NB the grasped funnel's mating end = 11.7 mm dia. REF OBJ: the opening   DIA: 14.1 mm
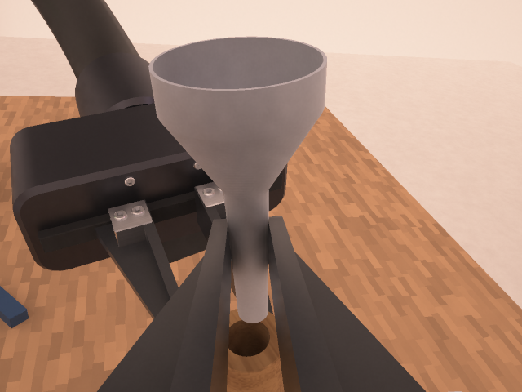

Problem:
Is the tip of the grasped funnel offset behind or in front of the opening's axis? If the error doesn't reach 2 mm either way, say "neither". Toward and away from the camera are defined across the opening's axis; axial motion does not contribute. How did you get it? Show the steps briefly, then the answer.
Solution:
Tip at [253, 311], opening at [247, 337]
Gap along the axis ≈ 8.2 mm
Pushed straight in, it lands at [253, 328]
Its miss has a component of 8.4 px away from the viewer
Scale that way ≈ 2.62 px/mm
Offset = 8.4 / 2.62 = 3.2 mm
Answer: behind
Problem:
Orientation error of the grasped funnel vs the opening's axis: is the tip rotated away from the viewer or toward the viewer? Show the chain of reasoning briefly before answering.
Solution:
If it were straight, the grasped funnel would be seen about 40° from end-on
It's seen about 43° from end-on
Its tail end leans 43 - 40 = 3° away from the viewer, so its tip points toward the viewer
Answer: toward
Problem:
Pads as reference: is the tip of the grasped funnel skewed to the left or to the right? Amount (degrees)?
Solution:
1° right
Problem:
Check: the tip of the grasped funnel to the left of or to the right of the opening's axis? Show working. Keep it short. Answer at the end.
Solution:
Tip at [253, 311], opening at [247, 337]
Gap along the axis ≈ 8.2 mm
Pushed straight in, it lands at [253, 328]
Its miss has a component of 6.8 px to the right
Scale that way ≈ 3.15 px/mm
Offset = 6.8 / 3.15 = 2.2 mm
Answer: right
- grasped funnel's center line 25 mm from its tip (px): [249, 249]
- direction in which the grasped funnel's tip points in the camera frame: [0.03, 0.84, 0.55]
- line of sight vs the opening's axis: 37°
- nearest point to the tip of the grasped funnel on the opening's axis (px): [246, 320]
